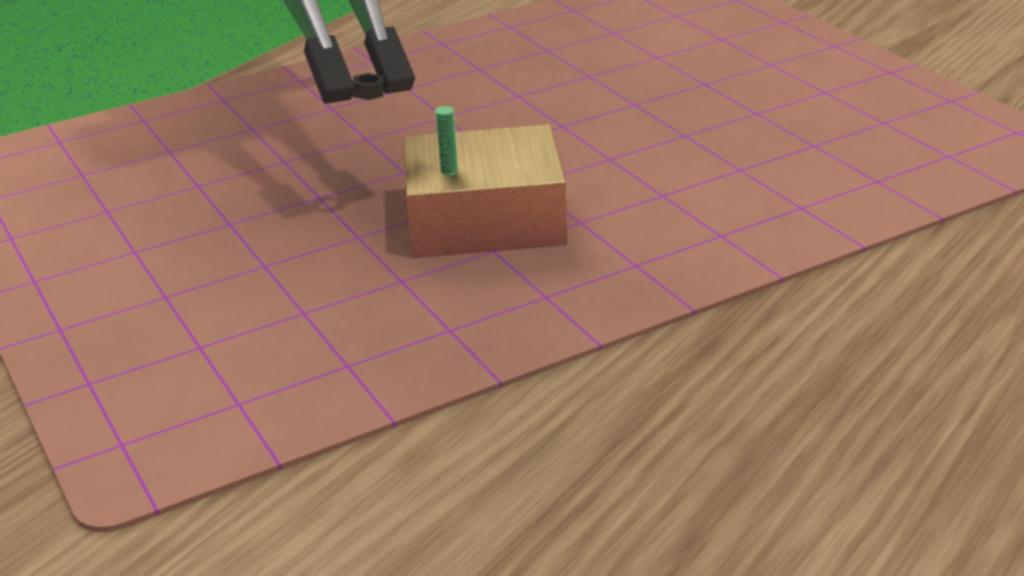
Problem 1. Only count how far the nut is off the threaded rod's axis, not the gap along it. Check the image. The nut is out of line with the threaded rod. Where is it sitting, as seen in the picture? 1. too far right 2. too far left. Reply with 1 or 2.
2
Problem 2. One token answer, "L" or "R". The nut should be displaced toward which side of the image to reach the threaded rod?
R
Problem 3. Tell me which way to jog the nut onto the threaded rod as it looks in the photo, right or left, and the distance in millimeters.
Right, 23 millimeters
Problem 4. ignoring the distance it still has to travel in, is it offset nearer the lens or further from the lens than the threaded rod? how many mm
further from the lens, 16 mm
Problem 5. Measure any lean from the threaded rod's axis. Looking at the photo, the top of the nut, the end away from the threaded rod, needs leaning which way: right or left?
left
